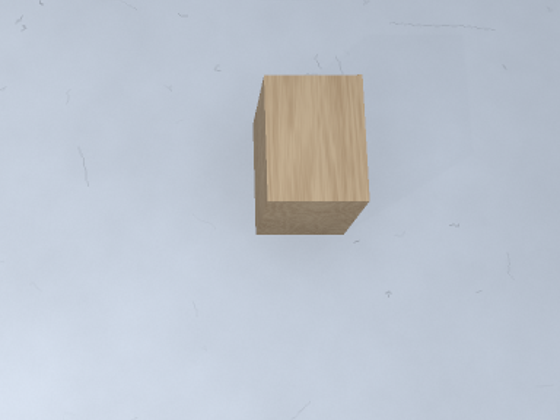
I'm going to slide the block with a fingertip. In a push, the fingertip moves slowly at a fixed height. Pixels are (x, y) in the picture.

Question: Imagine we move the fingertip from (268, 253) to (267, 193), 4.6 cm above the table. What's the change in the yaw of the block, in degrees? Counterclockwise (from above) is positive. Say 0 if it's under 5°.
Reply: -11
